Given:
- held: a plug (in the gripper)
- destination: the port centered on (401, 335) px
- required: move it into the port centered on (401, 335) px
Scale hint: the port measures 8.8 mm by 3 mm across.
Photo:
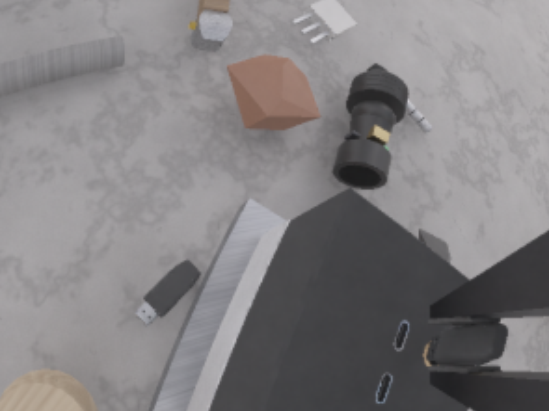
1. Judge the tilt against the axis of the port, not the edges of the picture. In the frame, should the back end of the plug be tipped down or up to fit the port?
down
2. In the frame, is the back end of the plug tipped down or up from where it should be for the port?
up
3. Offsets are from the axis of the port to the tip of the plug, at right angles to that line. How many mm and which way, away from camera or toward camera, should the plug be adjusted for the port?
9 mm toward the camera.
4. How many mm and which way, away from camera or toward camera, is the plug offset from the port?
9 mm away from the camera.
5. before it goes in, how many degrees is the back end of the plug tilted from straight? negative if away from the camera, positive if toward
+12°
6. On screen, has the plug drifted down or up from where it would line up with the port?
Down
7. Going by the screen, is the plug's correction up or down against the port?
The correction is up on the screen.
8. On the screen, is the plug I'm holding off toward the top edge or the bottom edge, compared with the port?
bottom
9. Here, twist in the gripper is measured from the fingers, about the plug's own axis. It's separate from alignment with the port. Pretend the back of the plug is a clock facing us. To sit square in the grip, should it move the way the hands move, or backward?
It should move backward, 23°.
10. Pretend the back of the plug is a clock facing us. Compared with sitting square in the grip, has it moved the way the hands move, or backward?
It has moved the way the hands move, 23°.
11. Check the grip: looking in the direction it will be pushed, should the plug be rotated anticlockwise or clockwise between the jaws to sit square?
It should be rotated anticlockwise between the jaws.
